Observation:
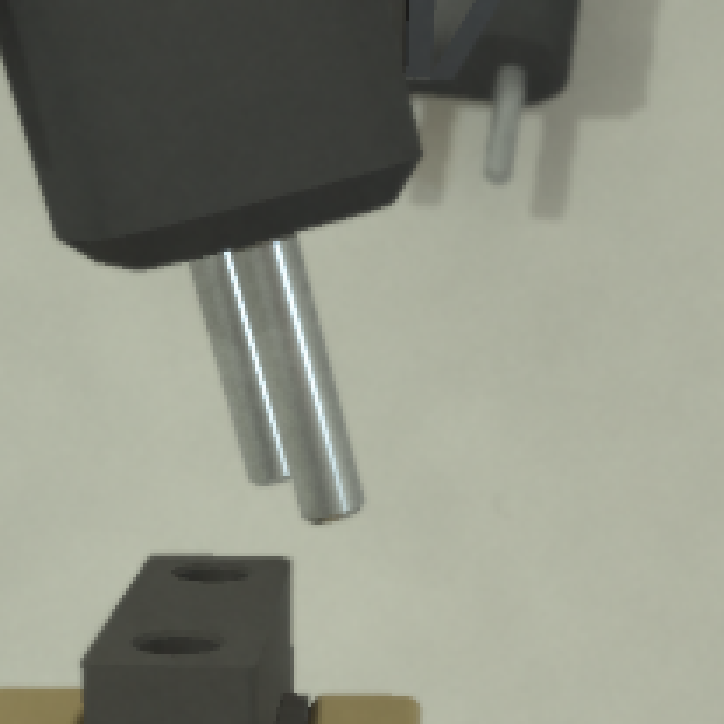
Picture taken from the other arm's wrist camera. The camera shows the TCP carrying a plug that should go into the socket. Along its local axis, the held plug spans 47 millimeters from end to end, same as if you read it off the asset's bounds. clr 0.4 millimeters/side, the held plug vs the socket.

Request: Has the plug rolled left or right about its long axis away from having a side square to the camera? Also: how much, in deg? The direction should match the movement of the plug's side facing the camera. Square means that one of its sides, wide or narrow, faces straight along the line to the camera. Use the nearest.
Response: 9.7 deg right
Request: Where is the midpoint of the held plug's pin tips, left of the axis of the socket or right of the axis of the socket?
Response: Right
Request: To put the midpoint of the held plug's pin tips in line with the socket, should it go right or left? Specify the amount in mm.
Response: 7 mm left
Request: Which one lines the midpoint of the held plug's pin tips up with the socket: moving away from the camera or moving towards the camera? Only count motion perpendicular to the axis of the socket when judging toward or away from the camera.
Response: Towards
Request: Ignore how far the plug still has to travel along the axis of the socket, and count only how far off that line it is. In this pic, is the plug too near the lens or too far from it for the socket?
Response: Too far
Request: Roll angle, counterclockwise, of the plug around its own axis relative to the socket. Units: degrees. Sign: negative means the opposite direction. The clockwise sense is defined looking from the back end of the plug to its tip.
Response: +16.5
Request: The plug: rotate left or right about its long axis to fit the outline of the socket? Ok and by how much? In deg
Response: 16.5 deg left
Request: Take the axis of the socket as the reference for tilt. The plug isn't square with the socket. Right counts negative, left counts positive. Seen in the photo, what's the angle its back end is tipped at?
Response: 14.7°
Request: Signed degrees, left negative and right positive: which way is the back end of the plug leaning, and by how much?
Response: -14.7°
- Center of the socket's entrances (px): x=197, y=604
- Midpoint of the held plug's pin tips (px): x=305, y=496
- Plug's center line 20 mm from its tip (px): x=227, y=204
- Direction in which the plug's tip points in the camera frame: [0.23, 0.90, 0.37]
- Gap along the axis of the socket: 6 mm
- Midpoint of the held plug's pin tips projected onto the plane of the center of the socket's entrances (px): x=305, y=582
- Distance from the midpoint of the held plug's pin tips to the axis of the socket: 10 mm
